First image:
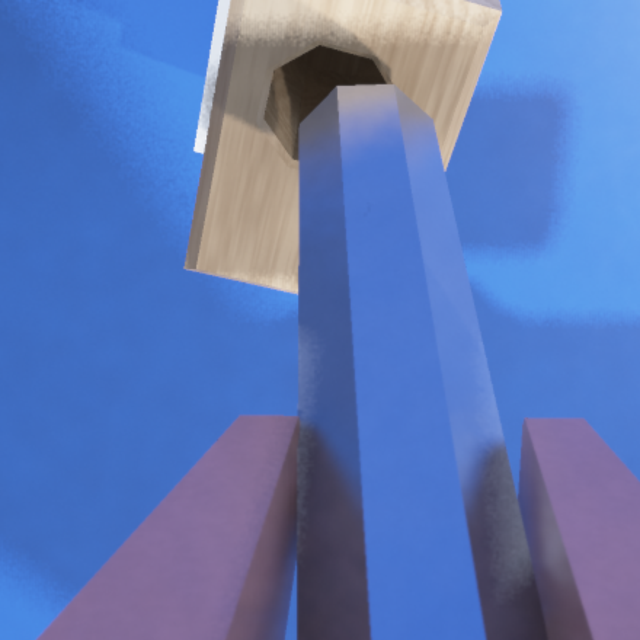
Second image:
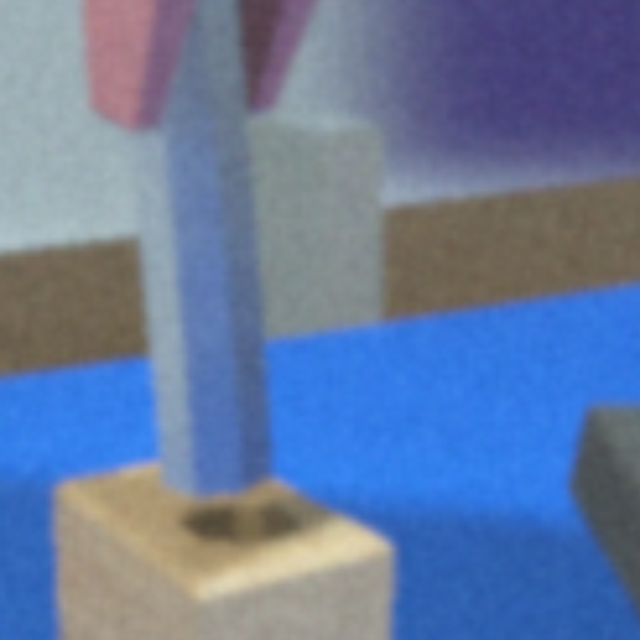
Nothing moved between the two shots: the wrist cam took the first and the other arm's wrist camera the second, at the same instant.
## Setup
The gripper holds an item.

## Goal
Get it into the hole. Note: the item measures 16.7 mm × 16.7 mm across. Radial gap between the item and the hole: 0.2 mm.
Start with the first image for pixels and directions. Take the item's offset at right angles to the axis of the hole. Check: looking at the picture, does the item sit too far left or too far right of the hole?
Too far right
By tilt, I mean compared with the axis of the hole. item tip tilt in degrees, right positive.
-4
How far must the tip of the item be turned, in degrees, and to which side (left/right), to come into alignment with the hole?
4 degrees, right
